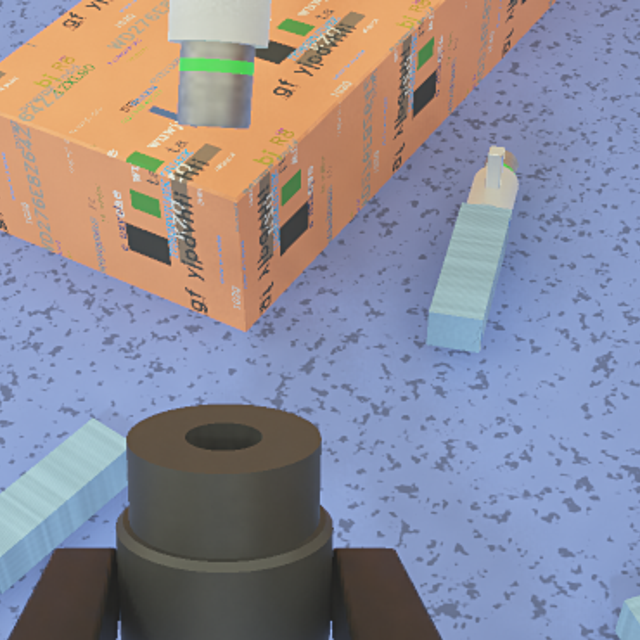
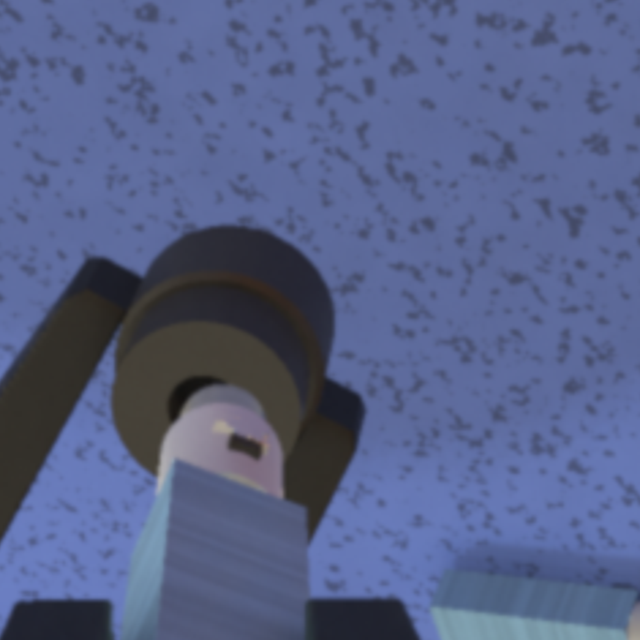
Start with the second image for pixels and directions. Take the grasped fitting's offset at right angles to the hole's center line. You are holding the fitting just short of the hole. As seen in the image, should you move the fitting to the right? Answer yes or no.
No

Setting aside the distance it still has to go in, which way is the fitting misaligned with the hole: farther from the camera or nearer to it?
Nearer

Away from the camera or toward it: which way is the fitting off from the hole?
toward

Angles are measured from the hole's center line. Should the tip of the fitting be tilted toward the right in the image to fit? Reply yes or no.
yes

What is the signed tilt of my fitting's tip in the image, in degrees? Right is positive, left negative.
-5°

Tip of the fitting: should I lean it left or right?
Right.

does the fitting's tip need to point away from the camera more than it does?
no

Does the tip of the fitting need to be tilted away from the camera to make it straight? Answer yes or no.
no

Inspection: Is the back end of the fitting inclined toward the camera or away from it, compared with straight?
The back end is inclined 7° toward the camera.
